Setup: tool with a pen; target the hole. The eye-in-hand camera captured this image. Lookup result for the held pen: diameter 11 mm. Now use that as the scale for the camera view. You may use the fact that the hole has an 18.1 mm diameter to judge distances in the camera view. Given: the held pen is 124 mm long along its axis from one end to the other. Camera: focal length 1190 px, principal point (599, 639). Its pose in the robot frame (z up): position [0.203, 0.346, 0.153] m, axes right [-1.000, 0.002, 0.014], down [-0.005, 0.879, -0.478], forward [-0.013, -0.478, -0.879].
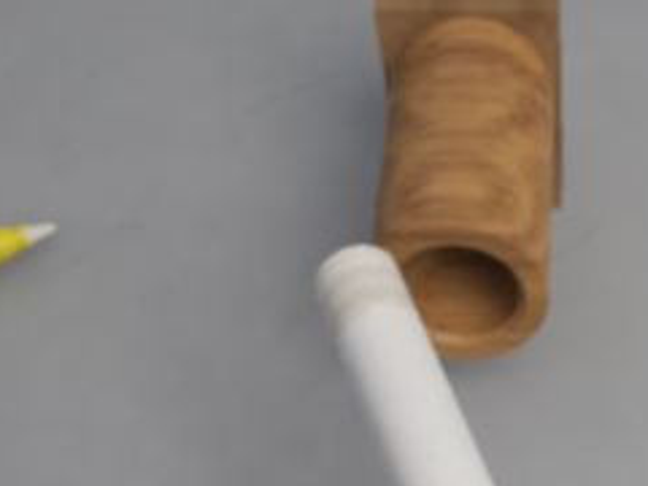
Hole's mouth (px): (458, 297)
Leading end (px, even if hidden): (354, 274)
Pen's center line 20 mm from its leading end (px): (400, 386)
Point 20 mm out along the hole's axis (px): (450, 404)
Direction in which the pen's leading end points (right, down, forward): [-0.38, -0.82, 0.43]
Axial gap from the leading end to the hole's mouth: 11 mm
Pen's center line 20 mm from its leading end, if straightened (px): (338, 394)
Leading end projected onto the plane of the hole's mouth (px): (362, 214)
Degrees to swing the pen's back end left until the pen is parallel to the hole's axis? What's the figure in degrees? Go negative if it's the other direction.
22
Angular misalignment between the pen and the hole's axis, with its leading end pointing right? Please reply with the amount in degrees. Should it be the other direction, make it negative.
-22
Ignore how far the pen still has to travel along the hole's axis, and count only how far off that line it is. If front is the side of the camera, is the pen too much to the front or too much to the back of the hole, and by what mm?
Too much to the front, 13 mm.
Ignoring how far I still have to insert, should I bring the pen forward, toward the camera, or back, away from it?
I should bring it back.
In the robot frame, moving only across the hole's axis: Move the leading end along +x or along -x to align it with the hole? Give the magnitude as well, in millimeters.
12 mm -x
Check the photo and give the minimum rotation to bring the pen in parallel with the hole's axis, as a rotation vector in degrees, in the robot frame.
[1, 0, -22]
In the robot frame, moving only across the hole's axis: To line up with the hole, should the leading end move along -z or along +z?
-z
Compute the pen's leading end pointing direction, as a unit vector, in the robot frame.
[0.37, -0.93, 0.01]
